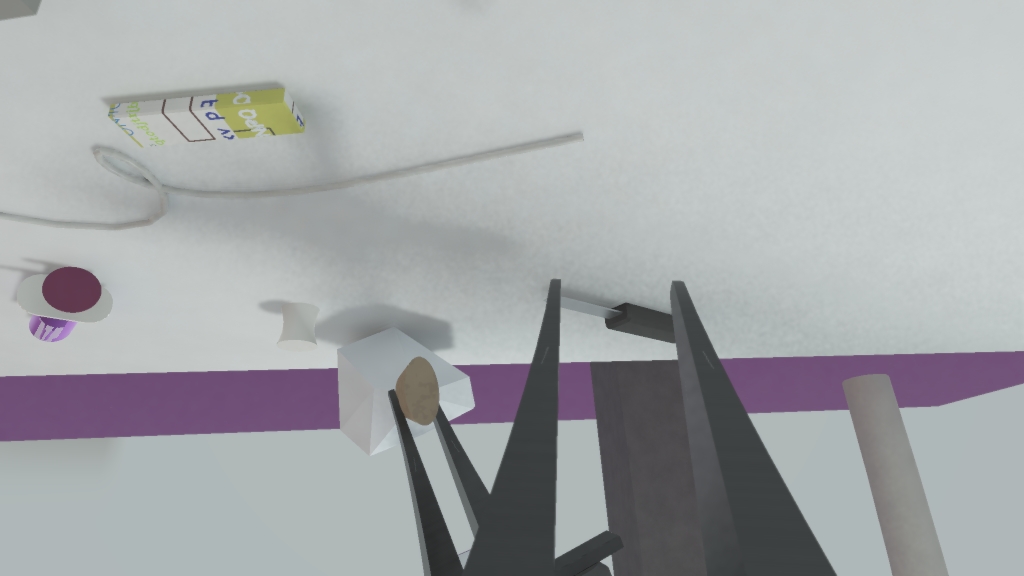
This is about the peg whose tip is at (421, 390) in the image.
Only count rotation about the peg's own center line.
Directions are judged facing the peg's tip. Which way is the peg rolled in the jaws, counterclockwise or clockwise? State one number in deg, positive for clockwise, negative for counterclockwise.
14
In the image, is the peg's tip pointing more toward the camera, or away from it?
toward
